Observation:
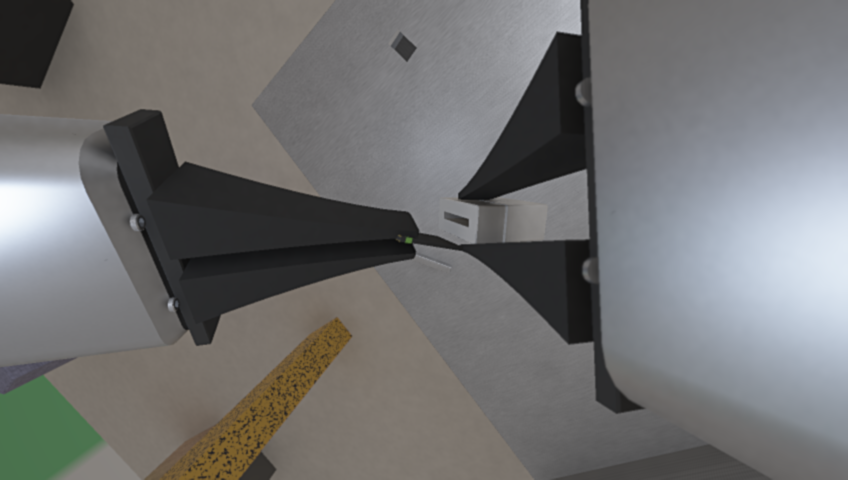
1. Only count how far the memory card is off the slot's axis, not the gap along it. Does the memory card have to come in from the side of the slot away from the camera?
Yes
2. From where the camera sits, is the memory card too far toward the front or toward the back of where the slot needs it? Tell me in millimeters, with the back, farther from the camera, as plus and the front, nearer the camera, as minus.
+5 mm
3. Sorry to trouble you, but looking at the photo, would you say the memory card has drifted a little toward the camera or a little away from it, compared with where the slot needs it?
away
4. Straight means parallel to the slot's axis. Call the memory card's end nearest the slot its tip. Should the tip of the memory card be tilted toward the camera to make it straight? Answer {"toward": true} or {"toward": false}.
{"toward": true}
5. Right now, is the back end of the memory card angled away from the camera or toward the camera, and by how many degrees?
Toward the camera, 8 degrees
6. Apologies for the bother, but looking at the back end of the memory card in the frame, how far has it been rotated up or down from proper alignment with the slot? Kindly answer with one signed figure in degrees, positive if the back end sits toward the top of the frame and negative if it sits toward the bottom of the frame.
+12°
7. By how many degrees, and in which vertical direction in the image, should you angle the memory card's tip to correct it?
12° up
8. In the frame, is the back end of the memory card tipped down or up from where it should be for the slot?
up
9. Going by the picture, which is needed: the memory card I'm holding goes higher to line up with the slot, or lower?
higher
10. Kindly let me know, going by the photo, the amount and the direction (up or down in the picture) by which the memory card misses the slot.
Down, 12 mm
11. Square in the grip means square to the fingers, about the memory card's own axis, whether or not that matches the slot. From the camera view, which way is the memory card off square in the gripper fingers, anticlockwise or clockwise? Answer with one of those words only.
anticlockwise
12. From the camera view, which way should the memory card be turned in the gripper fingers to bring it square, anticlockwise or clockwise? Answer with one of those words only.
clockwise
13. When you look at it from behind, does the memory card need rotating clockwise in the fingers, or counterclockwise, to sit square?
clockwise
